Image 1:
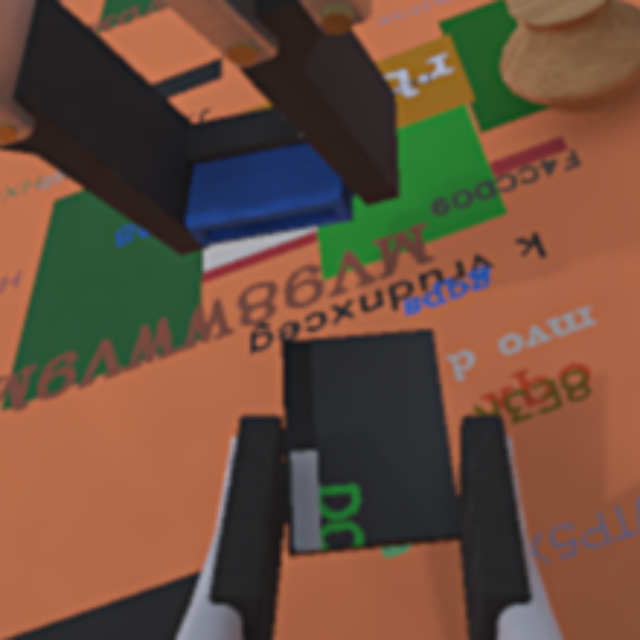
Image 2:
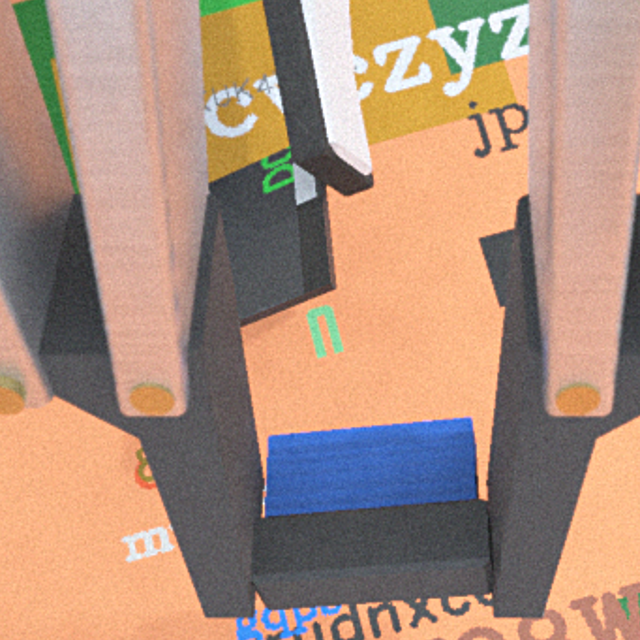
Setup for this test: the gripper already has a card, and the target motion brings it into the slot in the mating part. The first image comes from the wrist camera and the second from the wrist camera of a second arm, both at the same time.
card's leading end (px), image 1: (357, 337)
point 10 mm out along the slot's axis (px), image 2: (372, 381)
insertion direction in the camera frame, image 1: [0.00, -0.73, 0.69]
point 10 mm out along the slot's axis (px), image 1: (265, 273)
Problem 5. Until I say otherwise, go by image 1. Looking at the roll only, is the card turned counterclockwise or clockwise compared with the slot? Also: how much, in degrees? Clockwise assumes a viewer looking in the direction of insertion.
clockwise, 16.9°
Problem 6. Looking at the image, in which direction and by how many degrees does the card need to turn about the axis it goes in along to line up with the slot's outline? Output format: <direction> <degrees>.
counterclockwise 16.9
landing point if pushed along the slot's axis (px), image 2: (258, 448)
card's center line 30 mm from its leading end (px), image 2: (256, 174)
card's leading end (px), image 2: (265, 313)
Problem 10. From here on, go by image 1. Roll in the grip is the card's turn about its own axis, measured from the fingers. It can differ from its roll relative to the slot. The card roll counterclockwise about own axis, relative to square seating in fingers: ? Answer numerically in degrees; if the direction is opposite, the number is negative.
0.1
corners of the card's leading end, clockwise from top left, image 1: (280, 339), (433, 327), (432, 334), (281, 346)
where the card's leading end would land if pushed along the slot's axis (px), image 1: (359, 208)
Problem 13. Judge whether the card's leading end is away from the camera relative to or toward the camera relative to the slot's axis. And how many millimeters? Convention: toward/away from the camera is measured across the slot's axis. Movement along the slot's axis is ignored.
toward, 6.1 mm
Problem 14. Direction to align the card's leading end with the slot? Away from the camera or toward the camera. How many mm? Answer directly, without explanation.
away, 6.1 mm
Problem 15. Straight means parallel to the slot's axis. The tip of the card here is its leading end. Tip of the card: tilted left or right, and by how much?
Left by 5.1°
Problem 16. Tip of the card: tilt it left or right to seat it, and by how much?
Right by 5.1°
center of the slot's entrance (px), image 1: (269, 224)
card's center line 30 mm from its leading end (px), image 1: (374, 531)
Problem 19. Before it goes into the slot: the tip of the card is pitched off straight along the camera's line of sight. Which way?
Away from the lens
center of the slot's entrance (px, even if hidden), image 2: (373, 438)
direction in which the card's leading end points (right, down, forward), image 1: [-0.09, -0.71, 0.70]
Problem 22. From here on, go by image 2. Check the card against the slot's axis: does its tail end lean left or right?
left
